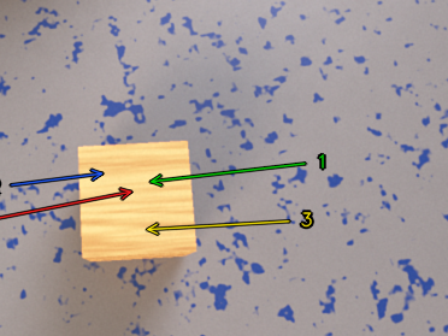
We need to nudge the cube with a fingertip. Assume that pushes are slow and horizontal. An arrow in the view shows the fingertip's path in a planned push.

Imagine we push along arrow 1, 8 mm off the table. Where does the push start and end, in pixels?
From (305, 163) to (151, 181)

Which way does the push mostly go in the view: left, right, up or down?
left

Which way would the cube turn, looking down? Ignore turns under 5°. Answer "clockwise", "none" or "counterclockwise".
counterclockwise
